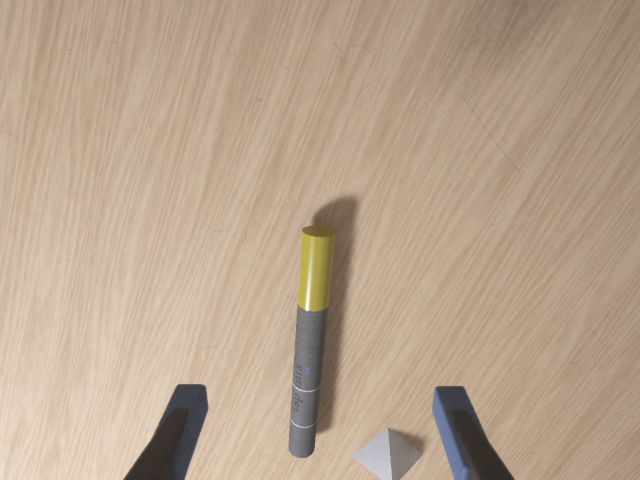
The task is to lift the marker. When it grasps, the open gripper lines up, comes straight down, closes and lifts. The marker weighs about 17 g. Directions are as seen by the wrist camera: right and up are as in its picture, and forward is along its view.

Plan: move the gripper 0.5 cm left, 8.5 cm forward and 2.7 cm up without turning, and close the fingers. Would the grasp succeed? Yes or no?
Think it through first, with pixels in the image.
Open fingertips: [243, 283] and [379, 284]
Their height above the table: 0.6 cm
Way in: clear.
The fingers overlap it by 1.0 cm from their tips.
Width at the pads: 1.6 cm
Once gripped, the pads press on it head-on.
Weight: about 17 g
Center of mass: [309, 350], 4.0 cm horizontally from the middle of where it's gripped
The pads can hold that.
Answer: Yes
